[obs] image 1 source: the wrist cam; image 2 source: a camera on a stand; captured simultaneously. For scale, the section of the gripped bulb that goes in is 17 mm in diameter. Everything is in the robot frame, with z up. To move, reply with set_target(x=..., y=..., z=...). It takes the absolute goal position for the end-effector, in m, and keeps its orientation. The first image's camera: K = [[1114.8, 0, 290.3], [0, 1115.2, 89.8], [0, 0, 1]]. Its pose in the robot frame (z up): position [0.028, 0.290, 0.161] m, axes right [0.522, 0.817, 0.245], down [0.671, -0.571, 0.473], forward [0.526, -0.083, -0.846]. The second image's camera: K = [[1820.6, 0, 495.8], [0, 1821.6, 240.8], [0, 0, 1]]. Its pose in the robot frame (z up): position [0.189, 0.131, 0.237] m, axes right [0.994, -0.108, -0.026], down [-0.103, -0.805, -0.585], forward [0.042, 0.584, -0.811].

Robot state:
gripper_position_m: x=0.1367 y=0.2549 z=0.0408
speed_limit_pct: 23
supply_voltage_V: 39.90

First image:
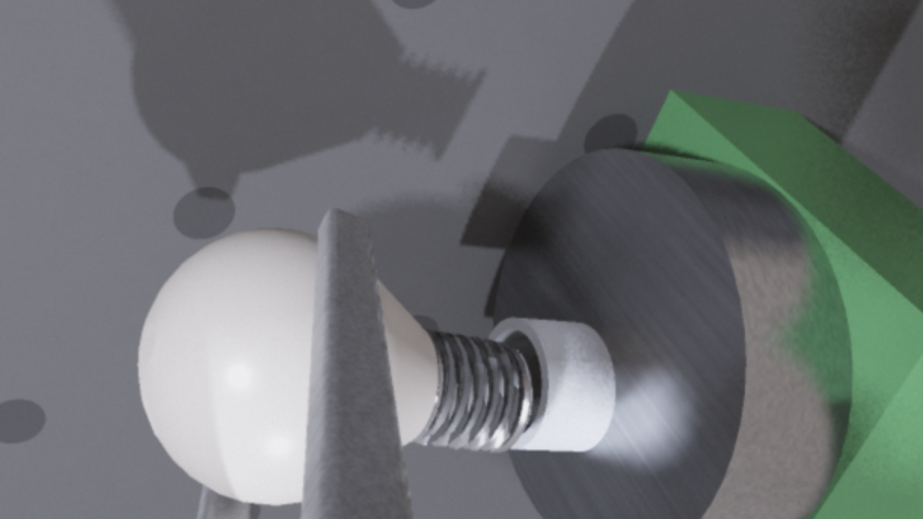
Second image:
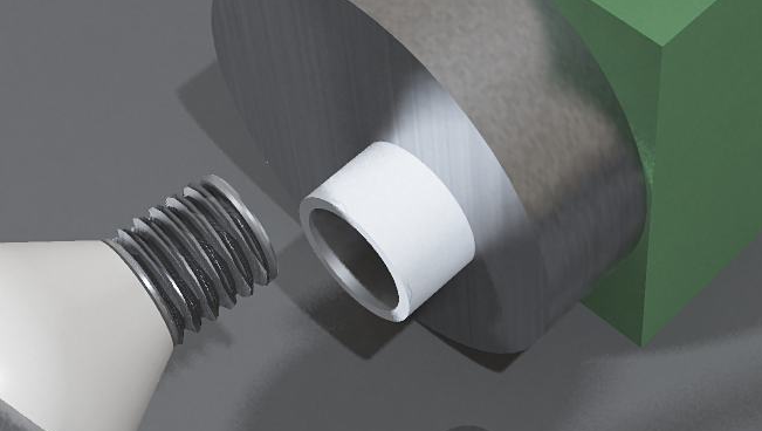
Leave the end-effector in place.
set_target(x=0.1367, y=0.2549, z=0.0408)

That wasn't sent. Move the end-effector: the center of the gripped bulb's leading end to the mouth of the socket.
set_target(x=0.1502, y=0.2564, z=0.0283)
